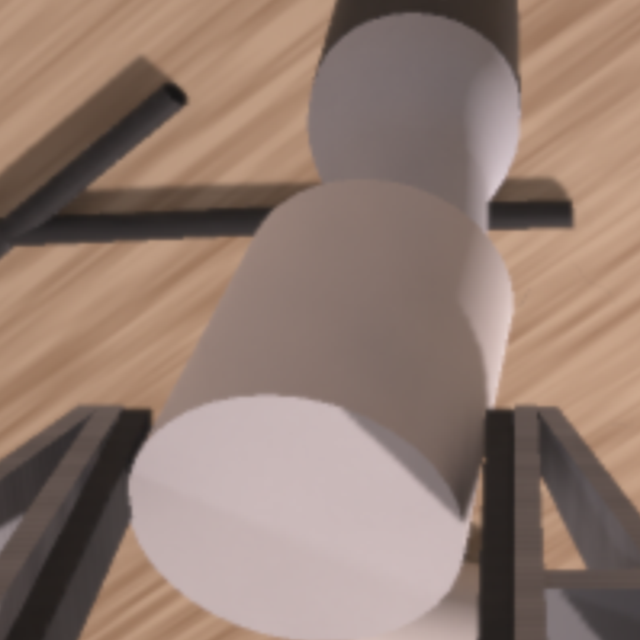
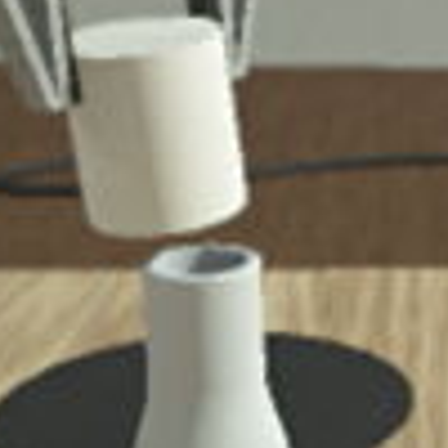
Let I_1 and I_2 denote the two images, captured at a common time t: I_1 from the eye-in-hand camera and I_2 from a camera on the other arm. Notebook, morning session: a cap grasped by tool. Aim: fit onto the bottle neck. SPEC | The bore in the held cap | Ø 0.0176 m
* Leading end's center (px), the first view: [379, 291]
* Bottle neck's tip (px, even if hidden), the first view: [392, 302]
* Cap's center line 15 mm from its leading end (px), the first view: [336, 412]
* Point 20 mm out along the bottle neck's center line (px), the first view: [373, 458]
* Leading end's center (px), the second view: [168, 208]
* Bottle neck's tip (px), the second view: [201, 261]
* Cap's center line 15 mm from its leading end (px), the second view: [151, 111]
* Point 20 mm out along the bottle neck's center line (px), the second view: [194, 127]
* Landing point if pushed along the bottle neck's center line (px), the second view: [170, 253]
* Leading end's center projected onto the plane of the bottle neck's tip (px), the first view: [386, 244]
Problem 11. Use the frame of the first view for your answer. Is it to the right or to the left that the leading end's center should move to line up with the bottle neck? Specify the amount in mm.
Right, 1 mm
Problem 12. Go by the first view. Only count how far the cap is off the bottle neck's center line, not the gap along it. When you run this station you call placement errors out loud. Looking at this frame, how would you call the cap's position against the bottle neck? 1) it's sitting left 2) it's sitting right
1
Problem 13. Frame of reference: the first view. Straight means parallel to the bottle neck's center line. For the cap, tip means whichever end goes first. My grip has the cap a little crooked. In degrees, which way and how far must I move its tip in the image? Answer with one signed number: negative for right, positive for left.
7°
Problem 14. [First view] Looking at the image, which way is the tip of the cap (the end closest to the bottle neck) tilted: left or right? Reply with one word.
right
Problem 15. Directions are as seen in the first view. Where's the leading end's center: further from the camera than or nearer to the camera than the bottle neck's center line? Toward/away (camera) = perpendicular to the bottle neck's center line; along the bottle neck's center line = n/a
Nearer
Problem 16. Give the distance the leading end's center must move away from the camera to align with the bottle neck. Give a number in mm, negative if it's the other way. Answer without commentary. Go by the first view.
6
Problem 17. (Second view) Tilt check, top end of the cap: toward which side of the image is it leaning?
Left
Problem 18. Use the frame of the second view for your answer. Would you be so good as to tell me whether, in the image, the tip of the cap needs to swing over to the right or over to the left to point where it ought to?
It needs to swing 6° over to the left.
